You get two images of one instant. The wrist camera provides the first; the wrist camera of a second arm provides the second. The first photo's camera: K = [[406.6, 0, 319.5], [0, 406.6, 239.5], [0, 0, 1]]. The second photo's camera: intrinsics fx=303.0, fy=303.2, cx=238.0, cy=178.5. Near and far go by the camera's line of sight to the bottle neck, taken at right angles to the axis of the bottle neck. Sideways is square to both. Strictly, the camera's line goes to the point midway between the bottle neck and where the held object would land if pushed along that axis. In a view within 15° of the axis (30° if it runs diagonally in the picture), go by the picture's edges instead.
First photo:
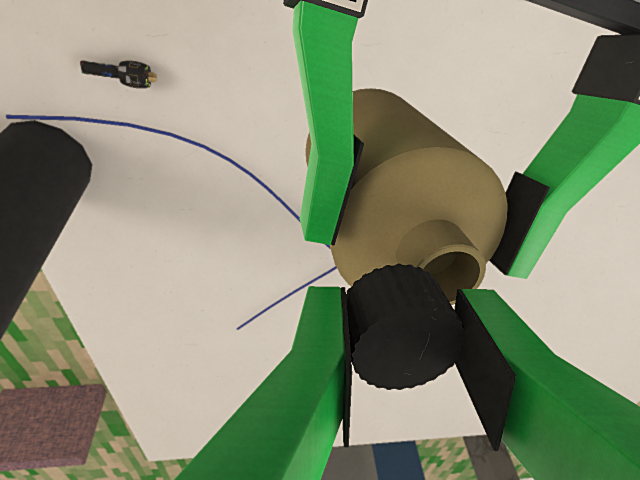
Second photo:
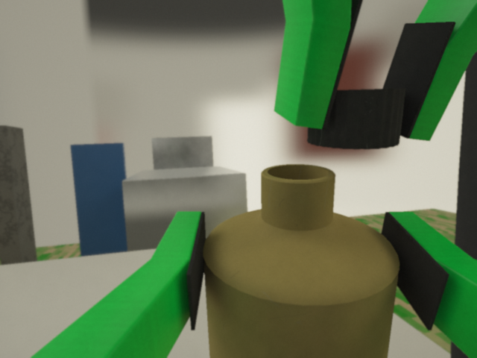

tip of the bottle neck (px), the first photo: (448,278)
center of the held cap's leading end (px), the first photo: (390,305)
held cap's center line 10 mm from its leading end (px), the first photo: (402,334)
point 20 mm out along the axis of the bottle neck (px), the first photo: (483,330)
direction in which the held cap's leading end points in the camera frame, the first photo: [-0.13, -0.53, 0.84]
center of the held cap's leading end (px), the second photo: (351,142)
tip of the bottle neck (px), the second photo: (297,171)
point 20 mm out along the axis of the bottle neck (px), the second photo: (299,100)
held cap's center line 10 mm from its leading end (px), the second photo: (353,108)
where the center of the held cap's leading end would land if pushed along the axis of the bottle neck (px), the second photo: (349,165)
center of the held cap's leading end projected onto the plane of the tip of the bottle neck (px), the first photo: (382,287)
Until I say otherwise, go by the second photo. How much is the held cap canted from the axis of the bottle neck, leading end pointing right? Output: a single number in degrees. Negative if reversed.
0
